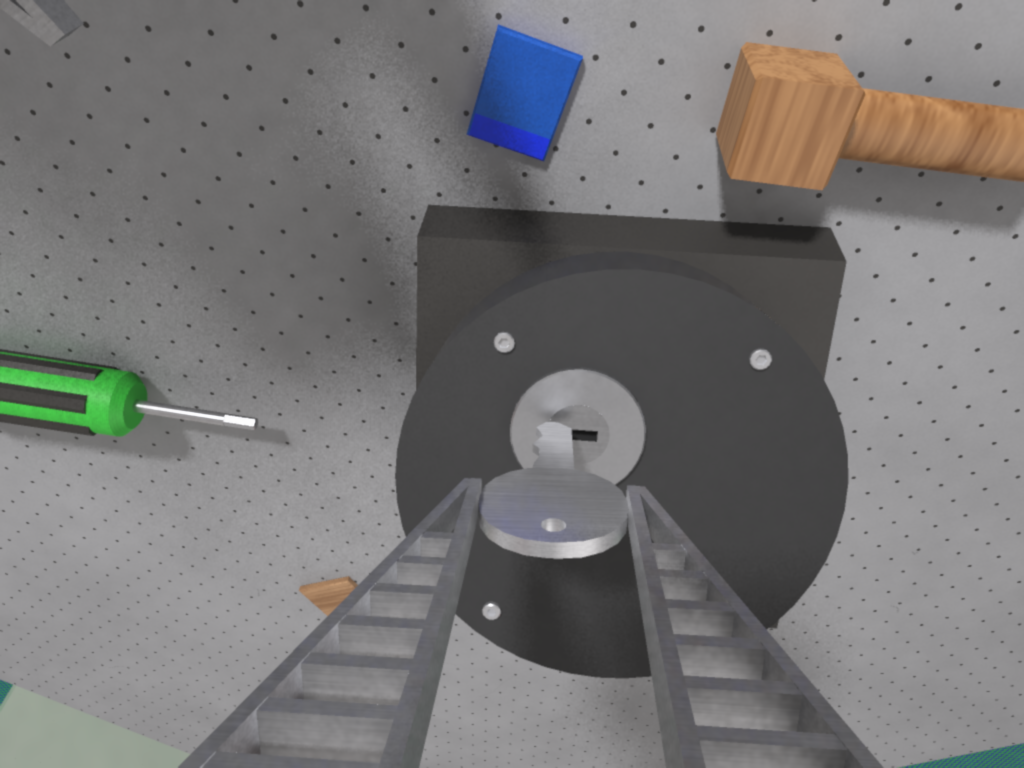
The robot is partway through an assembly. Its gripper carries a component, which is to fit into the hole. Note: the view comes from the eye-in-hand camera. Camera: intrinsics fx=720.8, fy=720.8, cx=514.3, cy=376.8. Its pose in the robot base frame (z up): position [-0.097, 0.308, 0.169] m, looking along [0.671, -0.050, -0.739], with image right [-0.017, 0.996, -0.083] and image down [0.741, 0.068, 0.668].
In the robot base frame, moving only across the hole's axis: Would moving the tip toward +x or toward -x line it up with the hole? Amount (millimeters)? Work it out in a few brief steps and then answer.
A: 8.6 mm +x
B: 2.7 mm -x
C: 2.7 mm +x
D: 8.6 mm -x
Move to the right ≈ 5.6 mm, along [-0.06, 1.00, -0.03]
Move further from the camera ≈ 3.3 mm, along [0.91, 0.06, 0.41]
x: 5.6 × -0.06 + 3.3 × 0.91 = 2.7 mm
Answer: C
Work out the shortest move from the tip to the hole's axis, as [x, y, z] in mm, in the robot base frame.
[2.7, 5.8, 1.2]
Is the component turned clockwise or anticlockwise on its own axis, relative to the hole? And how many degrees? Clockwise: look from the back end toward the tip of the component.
anticlockwise, 2°
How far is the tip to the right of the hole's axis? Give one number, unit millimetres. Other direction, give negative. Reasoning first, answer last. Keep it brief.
Tip at [551, 426], hole at [577, 435]
Gap along the axis ≈ 3.2 mm
Pushed straight in, it lands at [552, 420]
Its miss has a component of 25.5 px to the left
Scale that way ≈ 4.55 px/mm
Offset = 25.5 / 4.55 = 5.6 mm
Answer: -5.6
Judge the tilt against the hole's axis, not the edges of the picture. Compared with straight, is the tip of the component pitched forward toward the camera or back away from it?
The tip is pitched forward toward the camera.
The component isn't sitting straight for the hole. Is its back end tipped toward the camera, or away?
Away
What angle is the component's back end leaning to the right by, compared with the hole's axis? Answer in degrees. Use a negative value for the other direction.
1
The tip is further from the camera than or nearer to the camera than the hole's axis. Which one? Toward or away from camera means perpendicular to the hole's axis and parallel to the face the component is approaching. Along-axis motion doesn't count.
nearer
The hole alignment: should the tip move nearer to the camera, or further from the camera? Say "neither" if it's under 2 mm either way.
further
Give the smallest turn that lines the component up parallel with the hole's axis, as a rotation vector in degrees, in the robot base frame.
[1, -2, 1]
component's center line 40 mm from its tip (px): [553, 524]
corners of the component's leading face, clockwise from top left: [546, 421], [557, 422], [557, 430], [546, 429]
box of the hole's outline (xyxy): [557, 428, 598, 441]
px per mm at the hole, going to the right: 4.5
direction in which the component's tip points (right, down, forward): [0.04, -0.34, 0.94]
